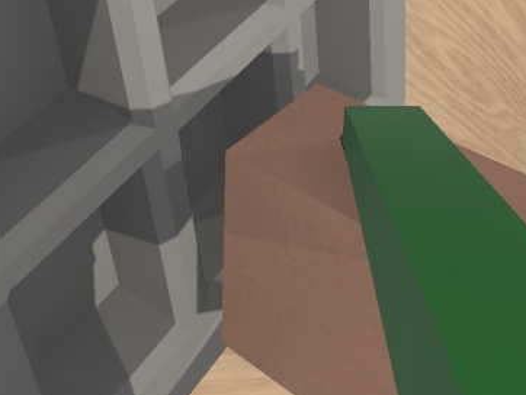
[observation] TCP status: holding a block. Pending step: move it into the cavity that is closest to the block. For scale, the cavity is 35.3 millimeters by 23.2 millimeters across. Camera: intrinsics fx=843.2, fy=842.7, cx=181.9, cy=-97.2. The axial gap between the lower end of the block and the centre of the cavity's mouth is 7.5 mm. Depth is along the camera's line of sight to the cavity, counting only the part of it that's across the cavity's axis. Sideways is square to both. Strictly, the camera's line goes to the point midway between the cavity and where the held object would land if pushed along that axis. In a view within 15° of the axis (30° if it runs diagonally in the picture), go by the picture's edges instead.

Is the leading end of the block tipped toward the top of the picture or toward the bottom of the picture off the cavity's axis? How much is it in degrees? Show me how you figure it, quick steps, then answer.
Leading end at (269, 210)
10 mm back along its center line: (326, 243)
If it were straight, that would be at (326, 242)
The difference has a component of 1.2 px toward the bottom of the picture
At about 7.23 px/mm, that's 1.2 / 7.23 = 0.2 mm
Its back end leans asin(0.2 / 10) = 1° that way, so its leading end points toward the top of the picture
Answer: 1° up

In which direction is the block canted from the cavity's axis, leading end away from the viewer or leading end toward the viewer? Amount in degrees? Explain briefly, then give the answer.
Leading end at (269, 210)
10 mm back along its center line: (326, 243)
If it were straight, that would be at (326, 242)
The difference has a component of 0.3 px toward the viewer
At about 2.63 px/mm, that's 0.3 / 2.63 = 0.1 mm
Its back end leans asin(0.1 / 10) = 1° that way, so its leading end points away from the viewer
Answer: 1° away

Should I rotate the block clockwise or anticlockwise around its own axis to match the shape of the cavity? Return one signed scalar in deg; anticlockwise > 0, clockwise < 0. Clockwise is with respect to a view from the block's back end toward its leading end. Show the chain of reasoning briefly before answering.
Across its leading end, its midline runs from (223, 251) to (311, 175)
Matched to the cavity, that would run from (223, 262) to (311, 164)
So it's rolled about 11° clockwise
Answer: +11

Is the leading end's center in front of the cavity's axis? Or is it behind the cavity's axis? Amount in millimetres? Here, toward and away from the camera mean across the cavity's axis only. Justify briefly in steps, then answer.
Leading end at (269, 210), cavity at (247, 170)
Gap along the axis ≈ 7.5 mm
Pushed straight in, it lands at (230, 189)
Its miss has a component of 7.8 px toward the viewer
Scale that way ≈ 2.98 px/mm
Offset = 7.8 / 2.98 = 2.6 mm
Answer: 2.6 mm in front
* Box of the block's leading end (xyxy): [221, 82, 317, 342]
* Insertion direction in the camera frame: [-0.76, -0.23, 0.61]
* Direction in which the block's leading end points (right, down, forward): [-0.74, -0.24, 0.63]
